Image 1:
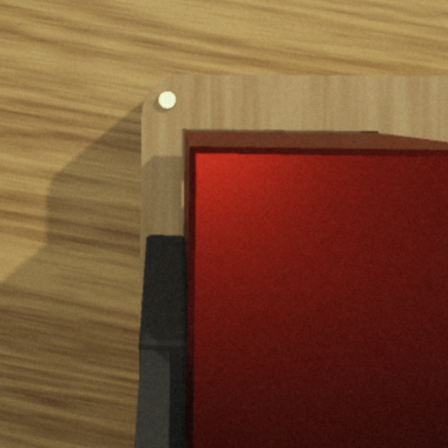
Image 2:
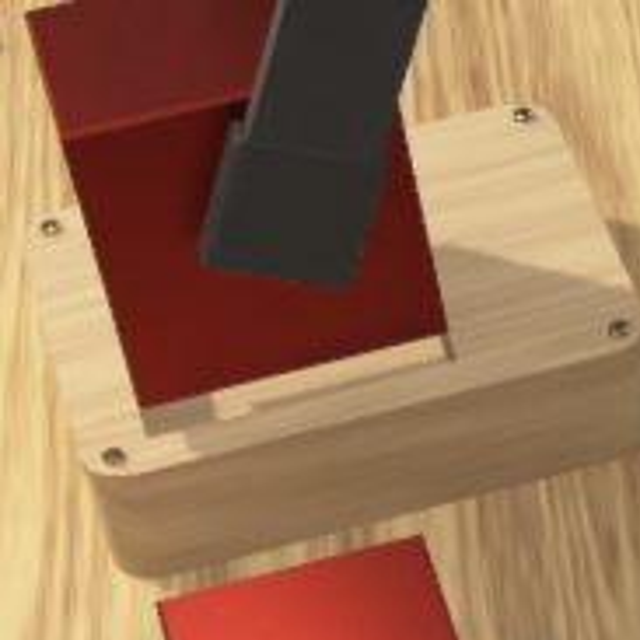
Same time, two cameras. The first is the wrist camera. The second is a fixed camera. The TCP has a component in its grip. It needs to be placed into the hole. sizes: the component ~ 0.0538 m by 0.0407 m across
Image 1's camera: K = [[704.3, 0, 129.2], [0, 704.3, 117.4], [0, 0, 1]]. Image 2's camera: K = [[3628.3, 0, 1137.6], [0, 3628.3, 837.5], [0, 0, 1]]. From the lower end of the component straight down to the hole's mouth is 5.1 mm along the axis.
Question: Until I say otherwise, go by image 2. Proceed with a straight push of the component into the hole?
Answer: Yes. It's lined up and straight, so slide it straight in.
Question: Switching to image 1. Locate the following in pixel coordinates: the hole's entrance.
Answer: (277, 256)
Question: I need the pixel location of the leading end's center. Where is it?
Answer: (281, 261)
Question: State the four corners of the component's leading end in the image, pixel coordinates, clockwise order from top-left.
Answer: (188, 135), (379, 137), (375, 390), (186, 383)
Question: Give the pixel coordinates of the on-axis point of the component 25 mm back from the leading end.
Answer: (303, 294)
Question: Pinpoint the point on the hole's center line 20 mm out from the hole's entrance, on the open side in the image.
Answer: (292, 280)
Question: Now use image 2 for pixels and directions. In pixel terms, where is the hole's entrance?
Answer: (281, 332)
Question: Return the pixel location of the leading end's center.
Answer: (274, 308)
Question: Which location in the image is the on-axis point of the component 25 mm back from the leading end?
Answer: (243, 190)
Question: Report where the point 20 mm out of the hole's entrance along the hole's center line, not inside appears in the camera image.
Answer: (257, 239)
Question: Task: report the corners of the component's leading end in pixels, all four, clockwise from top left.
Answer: (109, 283), (396, 213), (444, 334), (145, 409)
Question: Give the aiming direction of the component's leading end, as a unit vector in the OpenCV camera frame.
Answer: [0.04, 0.71, 0.71]
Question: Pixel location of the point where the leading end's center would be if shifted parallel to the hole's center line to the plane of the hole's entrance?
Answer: (280, 331)
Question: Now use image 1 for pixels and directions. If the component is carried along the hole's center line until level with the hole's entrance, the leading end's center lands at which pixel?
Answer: (278, 256)
